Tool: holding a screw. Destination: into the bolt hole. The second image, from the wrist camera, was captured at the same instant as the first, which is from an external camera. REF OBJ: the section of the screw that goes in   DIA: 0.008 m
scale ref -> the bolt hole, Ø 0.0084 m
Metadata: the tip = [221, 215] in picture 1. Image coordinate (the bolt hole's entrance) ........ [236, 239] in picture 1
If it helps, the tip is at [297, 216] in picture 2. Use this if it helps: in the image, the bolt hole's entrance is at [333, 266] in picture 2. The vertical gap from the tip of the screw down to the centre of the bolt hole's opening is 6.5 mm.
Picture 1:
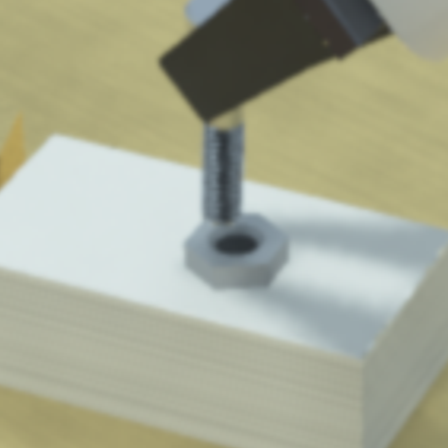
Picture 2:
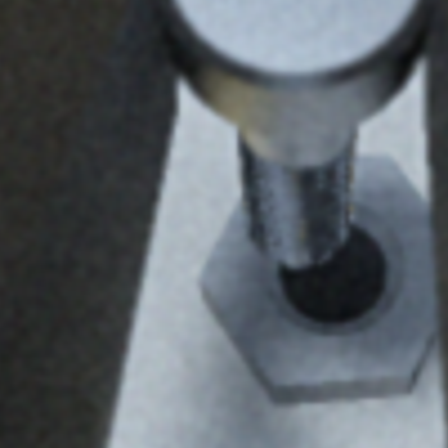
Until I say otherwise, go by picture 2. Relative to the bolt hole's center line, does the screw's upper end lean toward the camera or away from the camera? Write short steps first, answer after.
Tip at [297, 216]
30 mm back along its center line: [296, 58]
If it were straight, that would be at [292, 35]
The difference has a component of 22.7 px toward the camera
At about 15.03 px/mm, that's 22.7 / 15.03 = 1.5 mm
Its upper end leans asin(1.5 / 30) = 3° that way, so its tip points away from the camera
Answer: toward

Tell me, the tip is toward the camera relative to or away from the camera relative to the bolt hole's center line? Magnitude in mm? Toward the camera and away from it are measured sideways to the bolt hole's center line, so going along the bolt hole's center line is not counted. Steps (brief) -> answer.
Picture 2: tip at [297, 216], bolt hole at [333, 266]
Picture 1: tip at [221, 215], bolt hole at [236, 239]
Let g be the gap along the axis, d the offset away from picture 2's camera, and s the offset to the right in picture 2
s ≈ -2.6 mm
In picture 2 it looks 3.5 mm out along the axis: 0.34 g + 0.94 d + 0.02 s = 3.5
In picture 1 it looks 4.6 mm out along the axis: 0.83 g + 0.28 d + 0.48 s = 4.6
Solving: g = 6.6 mm, d = 1.4 mm
Answer: 1.4 mm away

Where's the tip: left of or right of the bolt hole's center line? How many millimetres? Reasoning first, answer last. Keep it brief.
Tip at [297, 216], bolt hole at [333, 266]
Gap along the axis ≈ 6.5 mm
Pushed straight in, it lands at [298, 247]
Its miss has a component of 34.6 px left
Scale that way ≈ 13.13 px/mm
Offset = 34.6 / 13.13 = 2.6 mm
Answer: 2.6 mm left

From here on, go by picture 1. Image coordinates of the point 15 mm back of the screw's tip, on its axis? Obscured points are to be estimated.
[223, 147]

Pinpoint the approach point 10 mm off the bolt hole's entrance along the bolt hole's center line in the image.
[235, 194]

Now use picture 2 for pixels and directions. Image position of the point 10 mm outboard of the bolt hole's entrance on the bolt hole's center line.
[334, 218]

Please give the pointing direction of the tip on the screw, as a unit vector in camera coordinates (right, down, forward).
[-0.01, 0.44, 0.90]

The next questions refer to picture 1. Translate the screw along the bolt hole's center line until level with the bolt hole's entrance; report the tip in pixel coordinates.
[222, 244]

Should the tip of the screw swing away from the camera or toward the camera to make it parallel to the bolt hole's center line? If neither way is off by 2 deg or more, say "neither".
neither
